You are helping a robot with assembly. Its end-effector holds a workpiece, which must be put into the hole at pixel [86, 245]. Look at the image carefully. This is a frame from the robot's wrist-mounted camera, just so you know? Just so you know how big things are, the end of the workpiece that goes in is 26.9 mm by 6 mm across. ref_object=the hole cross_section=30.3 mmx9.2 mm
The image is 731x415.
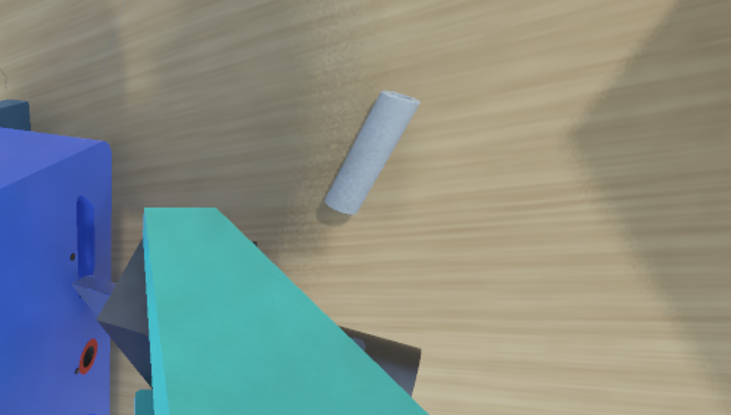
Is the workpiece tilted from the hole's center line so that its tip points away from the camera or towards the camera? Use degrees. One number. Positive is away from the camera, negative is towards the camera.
9
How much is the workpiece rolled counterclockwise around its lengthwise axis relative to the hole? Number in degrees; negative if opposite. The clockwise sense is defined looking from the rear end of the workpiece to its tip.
32
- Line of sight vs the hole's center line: 63°
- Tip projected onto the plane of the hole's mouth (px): [86, 296]
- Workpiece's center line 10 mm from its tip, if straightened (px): [125, 308]
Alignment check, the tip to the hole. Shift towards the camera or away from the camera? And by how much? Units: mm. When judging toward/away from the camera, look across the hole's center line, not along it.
9 mm towards
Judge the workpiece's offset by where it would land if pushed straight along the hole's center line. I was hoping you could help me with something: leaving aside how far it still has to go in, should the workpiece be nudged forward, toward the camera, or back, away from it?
forward
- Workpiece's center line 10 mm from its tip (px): [123, 308]
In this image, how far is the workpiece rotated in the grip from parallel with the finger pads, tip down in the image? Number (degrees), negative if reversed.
4
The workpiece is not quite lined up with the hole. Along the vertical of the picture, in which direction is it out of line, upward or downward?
Downward
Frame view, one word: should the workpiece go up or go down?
up
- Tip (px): [94, 298]
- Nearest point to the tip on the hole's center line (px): [94, 247]
